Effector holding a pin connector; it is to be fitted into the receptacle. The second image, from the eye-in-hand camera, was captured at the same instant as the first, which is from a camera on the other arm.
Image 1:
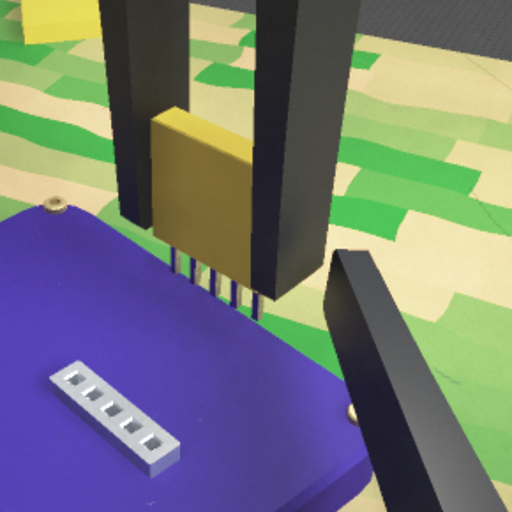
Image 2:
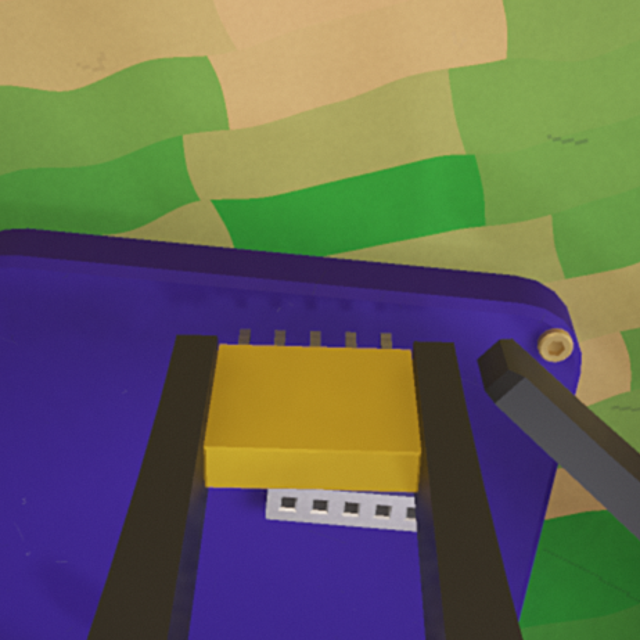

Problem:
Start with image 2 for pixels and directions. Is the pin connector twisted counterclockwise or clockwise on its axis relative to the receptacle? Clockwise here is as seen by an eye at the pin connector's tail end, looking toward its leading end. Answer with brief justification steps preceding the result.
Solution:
Across its leading end, its midline runs from [240, 333] to [390, 337]
Matched to the receptacle, that would run from [240, 328] to [390, 342]
So it's rolled about 4° counterclockwise
Final answer: Counterclockwise
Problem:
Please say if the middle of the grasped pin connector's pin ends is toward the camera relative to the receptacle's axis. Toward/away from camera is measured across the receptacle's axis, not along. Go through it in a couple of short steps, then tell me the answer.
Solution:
Image 2: leading end at [315, 335], receptacle at [351, 509]
Image 1: leading end at [215, 293], receptacle at [112, 409]
Let g be the gap along the axis, d the offset away from image 2's camera, and s the offset to the right in image 2
s ≈ -5.5 mm
In image 2 it looks -25.1 mm out along the axis: 0.62 g + 0.78 d + 0.02 s = -25.1
In image 1 it looks 20.1 mm out along the axis: 0.7 g - 0.48 d - 0.53 s = 20.1
Solving: g = 1.7 mm, d = -33.4 mm
Final answer: Yes
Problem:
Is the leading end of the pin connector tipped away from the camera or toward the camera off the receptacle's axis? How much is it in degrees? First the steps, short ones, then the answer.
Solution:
If it were straight, the pin connector would be seen about 31° from end-on
It's seen about 30° from end-on
Its tail end leans 31 - 30 = 1° toward the camera, so its leading end points away from the camera
Final answer: Away, 1 degree
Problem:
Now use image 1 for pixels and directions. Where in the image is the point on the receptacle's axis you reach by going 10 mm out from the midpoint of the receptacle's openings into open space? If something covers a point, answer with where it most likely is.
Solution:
[109, 366]
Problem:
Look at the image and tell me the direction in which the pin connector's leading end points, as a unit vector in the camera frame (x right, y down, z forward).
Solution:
[0.05, 0.79, 0.61]
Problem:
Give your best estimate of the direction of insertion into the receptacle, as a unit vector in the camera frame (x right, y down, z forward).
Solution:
[0.06, 0.78, 0.62]
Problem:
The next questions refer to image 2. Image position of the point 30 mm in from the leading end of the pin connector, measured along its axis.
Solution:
[312, 454]
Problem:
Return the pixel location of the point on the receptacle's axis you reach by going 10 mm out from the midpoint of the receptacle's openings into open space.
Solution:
[351, 549]
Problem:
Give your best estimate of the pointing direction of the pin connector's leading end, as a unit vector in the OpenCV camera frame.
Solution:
[-0.01, -0.53, 0.85]
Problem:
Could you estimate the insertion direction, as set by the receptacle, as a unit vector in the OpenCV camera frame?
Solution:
[-0.01, -0.54, 0.84]
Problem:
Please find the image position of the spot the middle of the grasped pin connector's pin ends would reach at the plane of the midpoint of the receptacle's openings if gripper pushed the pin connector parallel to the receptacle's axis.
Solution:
[315, 329]
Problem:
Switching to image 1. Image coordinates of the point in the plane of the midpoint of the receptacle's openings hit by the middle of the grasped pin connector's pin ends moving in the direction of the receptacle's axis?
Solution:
[214, 300]
